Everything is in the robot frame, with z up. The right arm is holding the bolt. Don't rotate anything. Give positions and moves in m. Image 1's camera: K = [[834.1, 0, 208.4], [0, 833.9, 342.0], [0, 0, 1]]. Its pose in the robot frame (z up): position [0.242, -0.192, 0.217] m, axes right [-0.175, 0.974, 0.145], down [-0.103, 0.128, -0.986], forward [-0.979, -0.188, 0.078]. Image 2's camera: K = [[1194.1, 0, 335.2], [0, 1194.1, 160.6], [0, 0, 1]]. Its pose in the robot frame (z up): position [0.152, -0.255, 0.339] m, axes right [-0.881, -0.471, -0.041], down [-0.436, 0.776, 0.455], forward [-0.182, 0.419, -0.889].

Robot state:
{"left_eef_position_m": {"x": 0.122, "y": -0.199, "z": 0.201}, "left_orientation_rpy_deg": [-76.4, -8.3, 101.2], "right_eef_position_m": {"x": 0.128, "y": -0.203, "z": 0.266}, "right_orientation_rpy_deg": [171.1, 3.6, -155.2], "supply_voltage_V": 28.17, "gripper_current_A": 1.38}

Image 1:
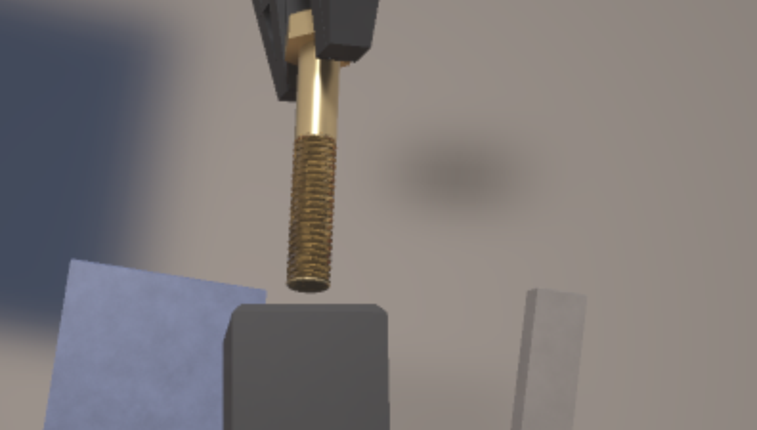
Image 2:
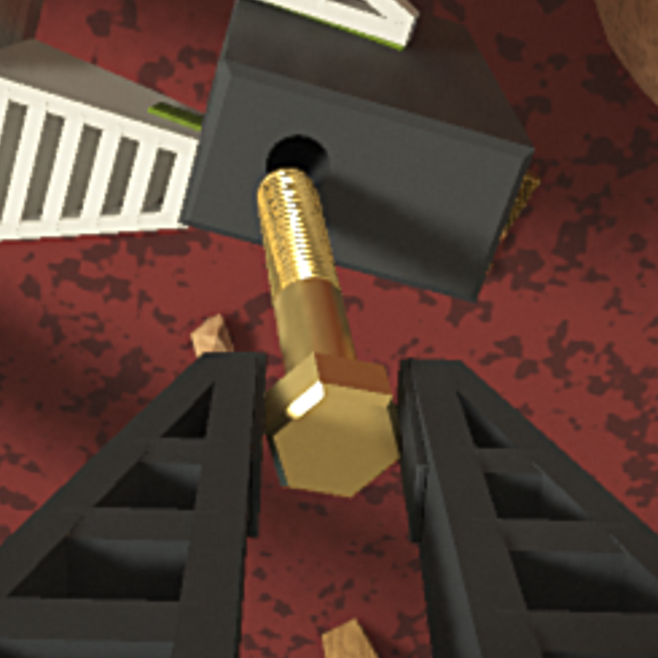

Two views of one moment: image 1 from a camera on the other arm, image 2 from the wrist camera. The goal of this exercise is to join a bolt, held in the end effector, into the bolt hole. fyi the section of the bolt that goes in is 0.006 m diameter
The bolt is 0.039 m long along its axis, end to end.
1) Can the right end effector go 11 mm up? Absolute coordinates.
{"x": 0.128, "y": -0.203, "z": 0.277}
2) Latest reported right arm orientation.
[171.1, 3.6, -155.2]
